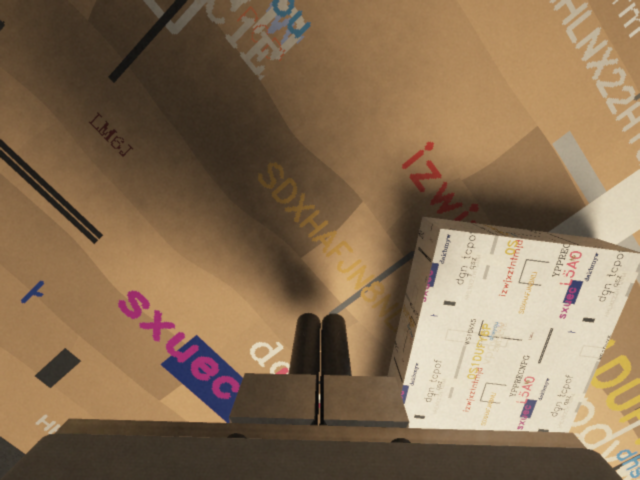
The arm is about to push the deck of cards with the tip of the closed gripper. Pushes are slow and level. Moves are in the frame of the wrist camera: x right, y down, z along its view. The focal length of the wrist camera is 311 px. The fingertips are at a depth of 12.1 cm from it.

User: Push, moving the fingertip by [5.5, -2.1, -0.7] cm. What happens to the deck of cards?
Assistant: It slides, and turns clockwise by about 25° (seen from above).

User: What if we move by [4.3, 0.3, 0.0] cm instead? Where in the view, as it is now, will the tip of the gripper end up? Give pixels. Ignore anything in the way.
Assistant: [430, 343]

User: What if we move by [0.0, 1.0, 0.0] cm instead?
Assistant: [320, 359]
